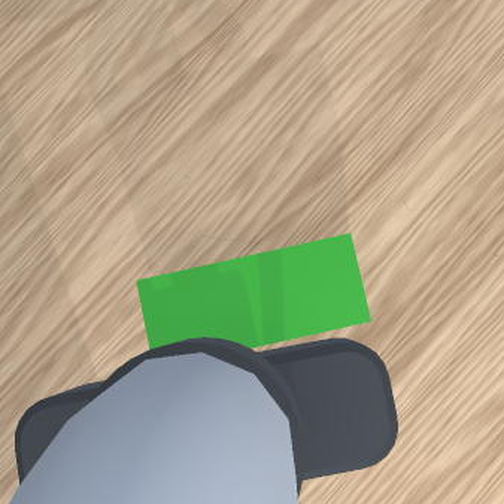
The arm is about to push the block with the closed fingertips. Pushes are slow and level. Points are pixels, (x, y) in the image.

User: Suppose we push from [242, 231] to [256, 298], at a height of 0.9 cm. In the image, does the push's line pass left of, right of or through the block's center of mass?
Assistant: Through it

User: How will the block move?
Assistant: It slides along with almost no turn.
